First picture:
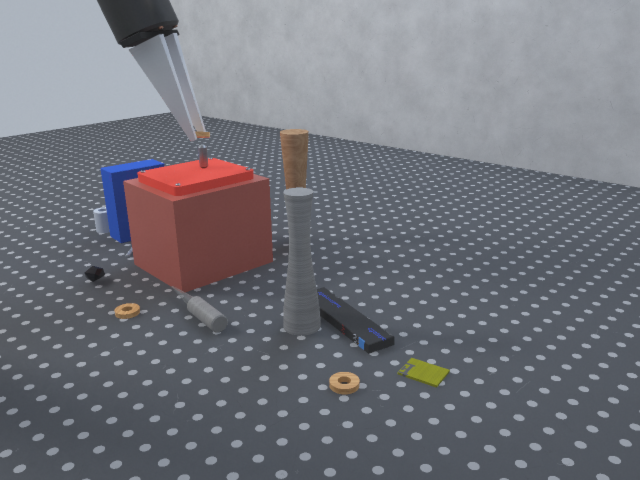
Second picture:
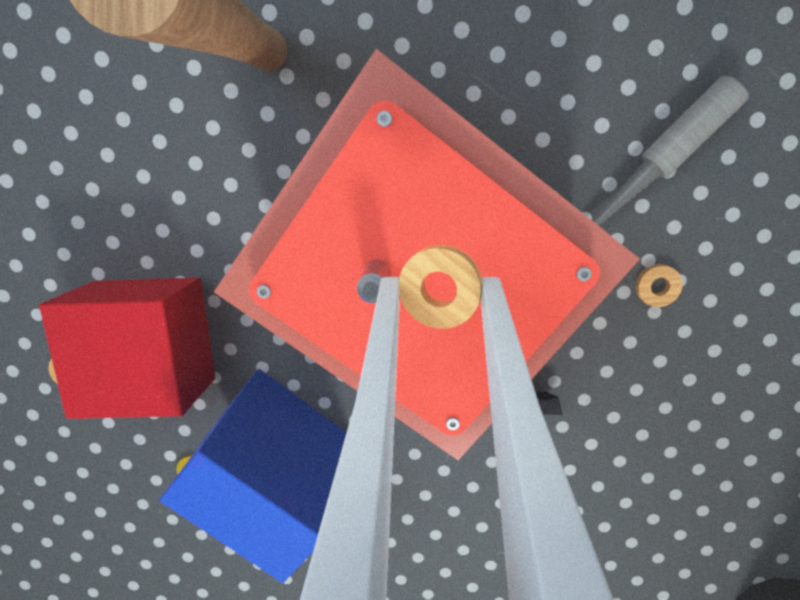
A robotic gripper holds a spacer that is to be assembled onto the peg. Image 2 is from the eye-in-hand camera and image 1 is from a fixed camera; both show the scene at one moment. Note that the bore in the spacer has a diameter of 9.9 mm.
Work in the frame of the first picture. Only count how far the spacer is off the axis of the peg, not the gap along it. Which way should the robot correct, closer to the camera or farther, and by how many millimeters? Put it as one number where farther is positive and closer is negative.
+21.1 mm

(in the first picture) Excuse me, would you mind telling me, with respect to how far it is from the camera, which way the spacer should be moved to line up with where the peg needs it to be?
Farther from the camera

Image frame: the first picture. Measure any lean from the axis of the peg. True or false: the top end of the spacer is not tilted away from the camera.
False

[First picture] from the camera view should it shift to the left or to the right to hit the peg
to the right
